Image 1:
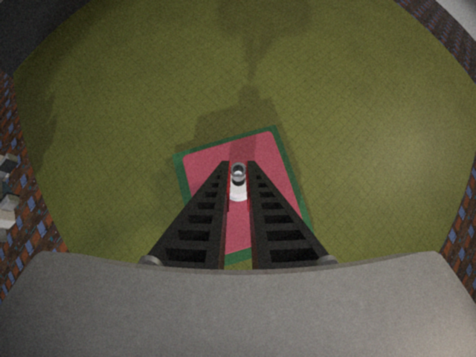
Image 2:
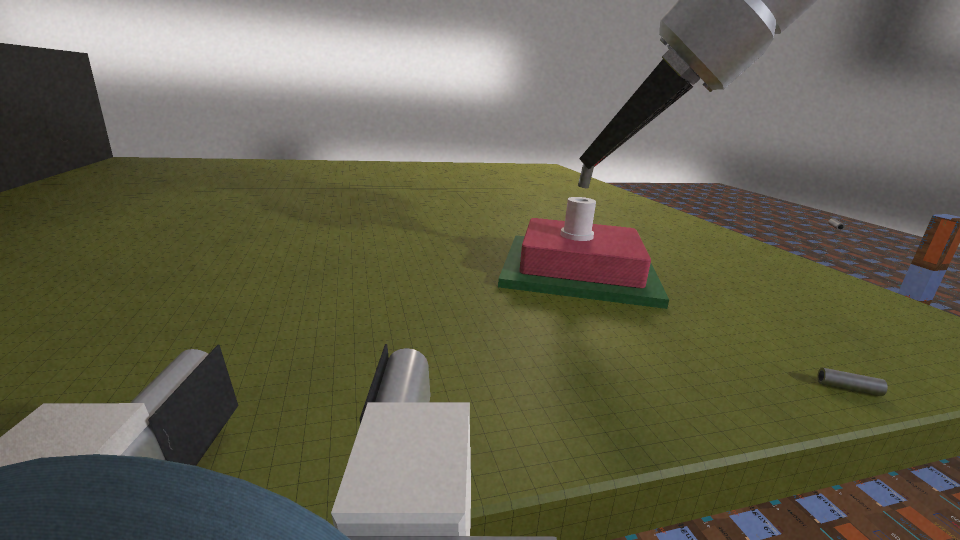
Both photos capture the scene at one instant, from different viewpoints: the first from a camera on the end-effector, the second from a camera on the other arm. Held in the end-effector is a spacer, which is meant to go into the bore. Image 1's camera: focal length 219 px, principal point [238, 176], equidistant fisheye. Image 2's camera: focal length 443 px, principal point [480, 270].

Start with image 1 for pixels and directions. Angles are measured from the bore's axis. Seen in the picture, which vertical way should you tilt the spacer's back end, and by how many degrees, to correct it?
Up, 6.3°

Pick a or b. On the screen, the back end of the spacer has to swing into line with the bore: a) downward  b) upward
b
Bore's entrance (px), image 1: [238, 179]
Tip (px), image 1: [238, 175]
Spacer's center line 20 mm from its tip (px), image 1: [238, 171]
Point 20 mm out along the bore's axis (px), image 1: [238, 171]
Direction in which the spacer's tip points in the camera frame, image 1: [0.00, 0.10, 0.99]
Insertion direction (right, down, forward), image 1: [0.00, 0.21, 0.98]
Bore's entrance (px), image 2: [581, 200]
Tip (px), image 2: [583, 186]
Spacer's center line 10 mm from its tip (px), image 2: [586, 172]
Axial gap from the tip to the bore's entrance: 9 mm
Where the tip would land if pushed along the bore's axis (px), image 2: [581, 199]
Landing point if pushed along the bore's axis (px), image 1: [238, 178]
